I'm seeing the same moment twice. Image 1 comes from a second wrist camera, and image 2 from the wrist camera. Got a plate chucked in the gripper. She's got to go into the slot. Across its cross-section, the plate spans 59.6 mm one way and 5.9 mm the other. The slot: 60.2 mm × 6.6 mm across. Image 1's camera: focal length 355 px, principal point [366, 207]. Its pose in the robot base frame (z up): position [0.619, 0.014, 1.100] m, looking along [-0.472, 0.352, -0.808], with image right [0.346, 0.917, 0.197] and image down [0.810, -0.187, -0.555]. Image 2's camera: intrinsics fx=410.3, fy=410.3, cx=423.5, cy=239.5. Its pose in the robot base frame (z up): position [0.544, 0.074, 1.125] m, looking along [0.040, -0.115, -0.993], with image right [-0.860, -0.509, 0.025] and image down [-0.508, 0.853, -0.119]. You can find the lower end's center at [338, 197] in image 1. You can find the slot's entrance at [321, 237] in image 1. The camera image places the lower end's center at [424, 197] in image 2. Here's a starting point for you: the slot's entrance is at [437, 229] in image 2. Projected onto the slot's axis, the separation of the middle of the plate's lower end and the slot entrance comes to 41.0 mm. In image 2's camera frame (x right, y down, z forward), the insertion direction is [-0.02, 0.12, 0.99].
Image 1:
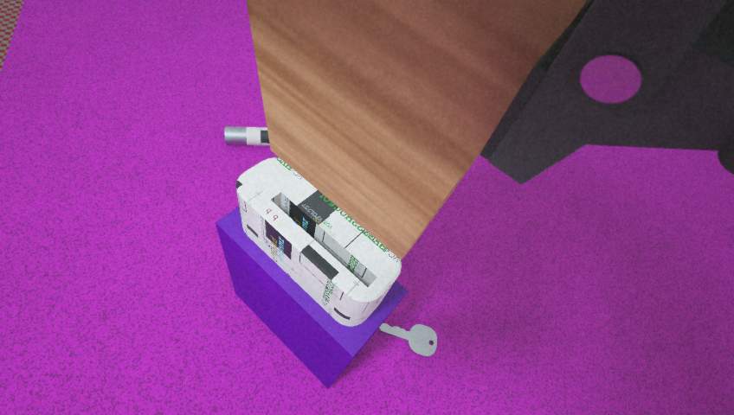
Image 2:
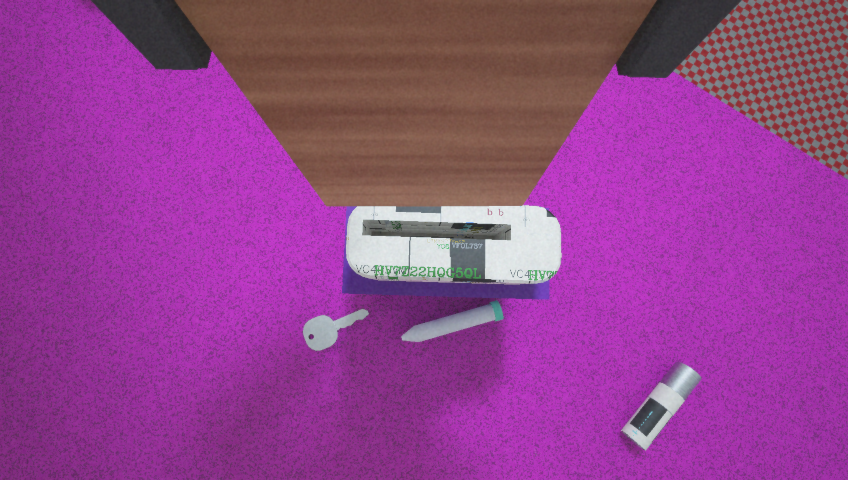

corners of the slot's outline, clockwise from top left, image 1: [270, 199], [281, 192], [377, 277], [367, 287]
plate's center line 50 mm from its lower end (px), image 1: [355, 88]
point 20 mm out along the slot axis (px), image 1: [326, 212]
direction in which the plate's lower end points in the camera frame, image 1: [-0.14, 0.45, 0.88]
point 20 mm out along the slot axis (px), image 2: [440, 221]
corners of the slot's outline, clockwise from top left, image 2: [362, 219], [511, 224], [511, 240], [362, 235]
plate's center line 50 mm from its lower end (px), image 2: [420, 103]
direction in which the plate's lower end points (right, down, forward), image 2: [0.01, 0.25, 0.97]
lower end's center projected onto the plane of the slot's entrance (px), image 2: [421, 219]
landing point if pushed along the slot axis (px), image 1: [326, 251]

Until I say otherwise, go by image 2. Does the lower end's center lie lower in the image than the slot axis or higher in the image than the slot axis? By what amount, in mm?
higher, 4 mm

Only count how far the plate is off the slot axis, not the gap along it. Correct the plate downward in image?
Yes

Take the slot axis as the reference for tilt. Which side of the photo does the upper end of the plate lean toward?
The left.

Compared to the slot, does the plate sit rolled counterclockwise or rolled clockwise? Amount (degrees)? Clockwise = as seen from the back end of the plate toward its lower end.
counterclockwise, 1 degree

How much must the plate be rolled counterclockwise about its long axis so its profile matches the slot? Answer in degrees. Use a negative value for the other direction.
-1

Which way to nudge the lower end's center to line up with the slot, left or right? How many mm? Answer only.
right, 6 mm

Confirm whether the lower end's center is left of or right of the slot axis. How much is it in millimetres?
left, 6 mm

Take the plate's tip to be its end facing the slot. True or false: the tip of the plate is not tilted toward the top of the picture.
True

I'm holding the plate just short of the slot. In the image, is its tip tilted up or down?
Down

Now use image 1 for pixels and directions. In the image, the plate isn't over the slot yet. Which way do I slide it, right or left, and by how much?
Left, 3 mm

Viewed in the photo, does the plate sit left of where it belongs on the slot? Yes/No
No

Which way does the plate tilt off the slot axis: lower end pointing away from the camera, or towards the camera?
away

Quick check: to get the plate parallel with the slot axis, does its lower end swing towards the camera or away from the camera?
towards
